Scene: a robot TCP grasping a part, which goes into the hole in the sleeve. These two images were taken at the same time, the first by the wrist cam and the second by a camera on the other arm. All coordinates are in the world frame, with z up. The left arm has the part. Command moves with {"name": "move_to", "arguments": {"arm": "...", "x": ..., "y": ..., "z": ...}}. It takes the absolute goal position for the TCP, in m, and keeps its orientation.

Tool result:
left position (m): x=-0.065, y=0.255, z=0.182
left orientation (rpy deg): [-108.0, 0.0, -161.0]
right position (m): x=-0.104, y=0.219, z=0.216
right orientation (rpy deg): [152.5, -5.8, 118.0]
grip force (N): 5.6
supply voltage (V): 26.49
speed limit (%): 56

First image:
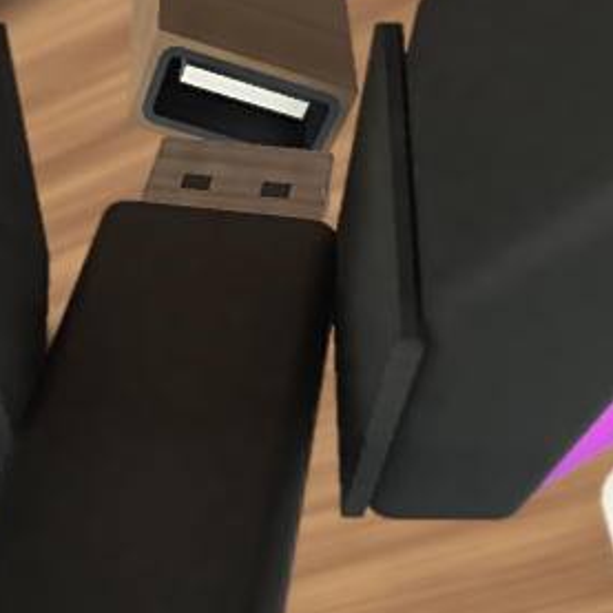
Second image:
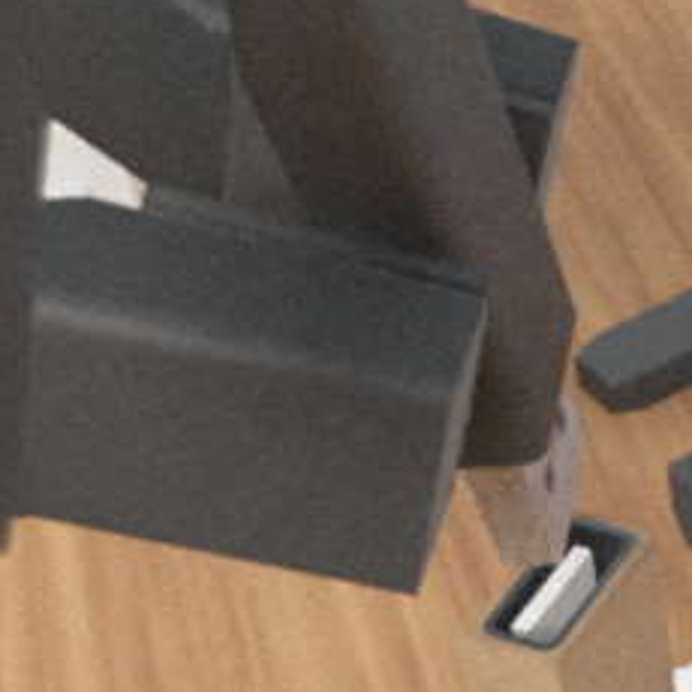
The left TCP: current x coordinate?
-0.065
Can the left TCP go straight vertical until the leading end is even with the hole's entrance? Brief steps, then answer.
Now at x=-0.065, y=0.255, z=0.182
Move by x=0.000, y=0.000, z=-0.008
x: -0.065 + 0.000 = -0.065
y: 0.255 + 0.000 = 0.255
z: 0.182 - 0.008 = 0.174
Answer: {"name": "move_to", "arguments": {"arm": "left", "x": -0.065, "y": 0.255, "z": 0.174}}
